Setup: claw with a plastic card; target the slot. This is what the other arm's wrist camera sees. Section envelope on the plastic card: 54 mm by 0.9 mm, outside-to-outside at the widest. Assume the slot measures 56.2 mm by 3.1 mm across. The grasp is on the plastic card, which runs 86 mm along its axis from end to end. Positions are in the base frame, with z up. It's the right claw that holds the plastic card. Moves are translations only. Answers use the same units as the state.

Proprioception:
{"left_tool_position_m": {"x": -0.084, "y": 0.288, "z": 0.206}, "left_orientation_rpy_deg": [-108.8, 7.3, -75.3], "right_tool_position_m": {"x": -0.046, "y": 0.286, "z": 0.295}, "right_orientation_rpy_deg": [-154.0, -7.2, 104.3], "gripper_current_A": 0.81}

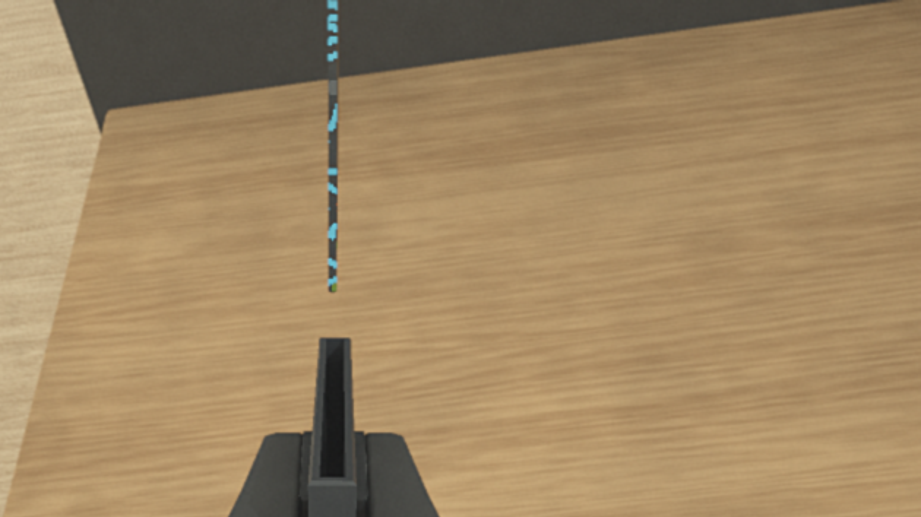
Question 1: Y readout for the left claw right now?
0.288 m
